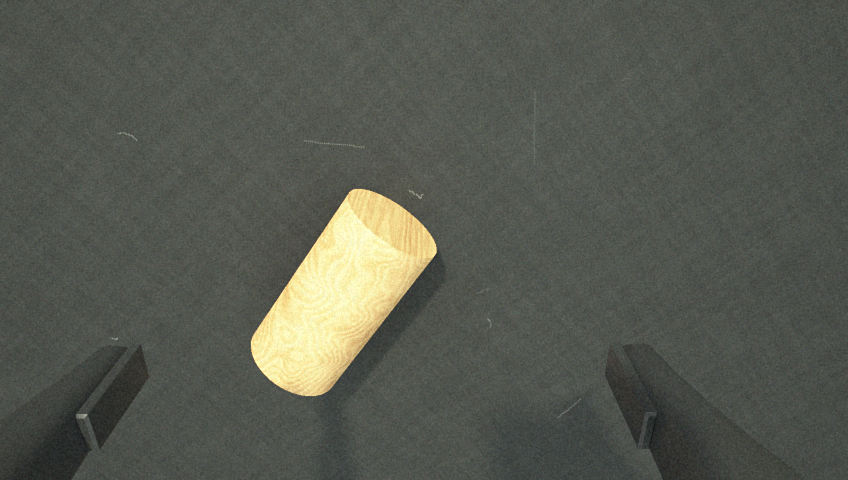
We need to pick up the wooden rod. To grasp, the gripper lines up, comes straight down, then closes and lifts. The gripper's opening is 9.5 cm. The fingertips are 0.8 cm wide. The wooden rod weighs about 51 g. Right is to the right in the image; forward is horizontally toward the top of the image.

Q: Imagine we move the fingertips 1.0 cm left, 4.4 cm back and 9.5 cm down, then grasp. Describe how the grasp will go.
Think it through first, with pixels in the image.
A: Open fingertips: [250, 300] and [493, 299]
Their height above the table: 1.7 cm
Way in: clear.
The fingers overlap it by 2.1 cm from their tips.
Width at the pads: 4.6 cm
Once gripped, the pads press on it about 20° from head-on.
Weight: about 51 g
Center of mass: [341, 294], 0.5 cm horizontally from the middle of where it's gripped
The pads can hold that.
Answer: It's held firmly, and lifts cleanly.

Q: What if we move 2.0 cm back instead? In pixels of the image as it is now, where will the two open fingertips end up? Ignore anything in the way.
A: [165, 433] and [593, 432]

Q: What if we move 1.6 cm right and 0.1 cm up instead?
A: [223, 363] and [687, 361]

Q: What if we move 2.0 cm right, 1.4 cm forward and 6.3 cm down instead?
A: [298, 188] and [619, 186]

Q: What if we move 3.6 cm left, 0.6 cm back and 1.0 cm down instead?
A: [14, 352] and [433, 350]

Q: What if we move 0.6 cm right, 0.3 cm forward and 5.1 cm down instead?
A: [242, 239] and [574, 237]

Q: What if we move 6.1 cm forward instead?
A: [66, 51] and [659, 48]
